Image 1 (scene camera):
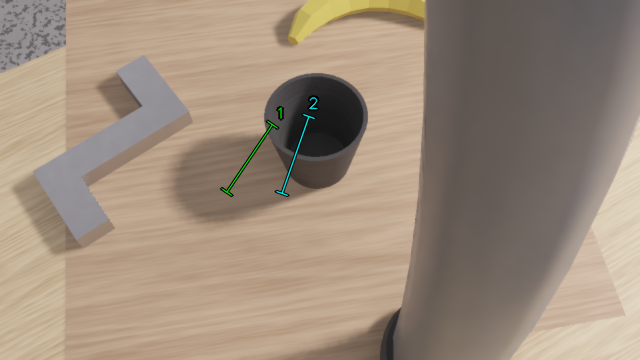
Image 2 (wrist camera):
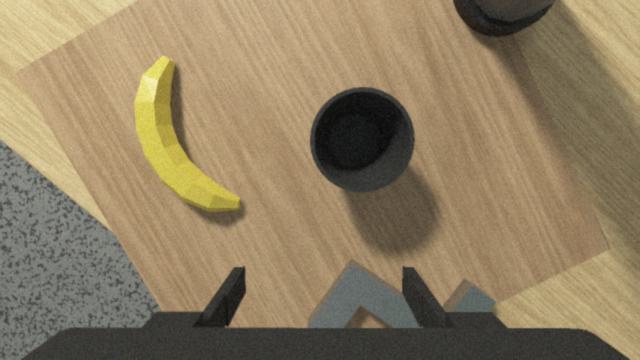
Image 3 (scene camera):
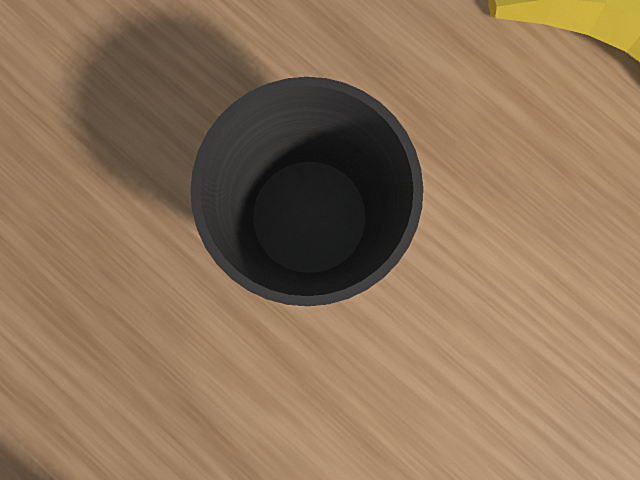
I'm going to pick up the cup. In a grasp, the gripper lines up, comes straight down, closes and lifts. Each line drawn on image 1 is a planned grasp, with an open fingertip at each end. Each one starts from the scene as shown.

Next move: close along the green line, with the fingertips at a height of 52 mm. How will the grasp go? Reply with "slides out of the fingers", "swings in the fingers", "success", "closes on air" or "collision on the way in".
collision on the way in

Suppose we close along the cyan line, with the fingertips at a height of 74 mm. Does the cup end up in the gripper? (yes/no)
no
